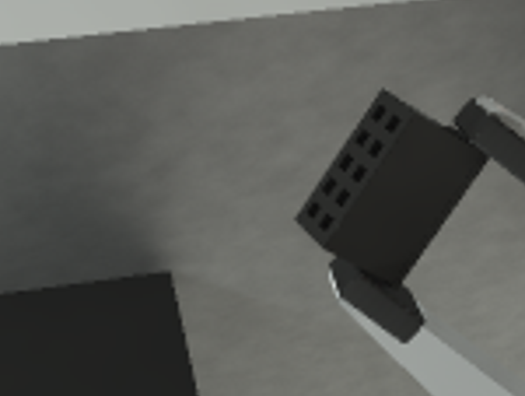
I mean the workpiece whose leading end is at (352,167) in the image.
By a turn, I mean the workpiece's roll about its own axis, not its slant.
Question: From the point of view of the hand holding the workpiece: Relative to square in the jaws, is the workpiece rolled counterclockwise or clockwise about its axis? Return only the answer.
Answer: clockwise
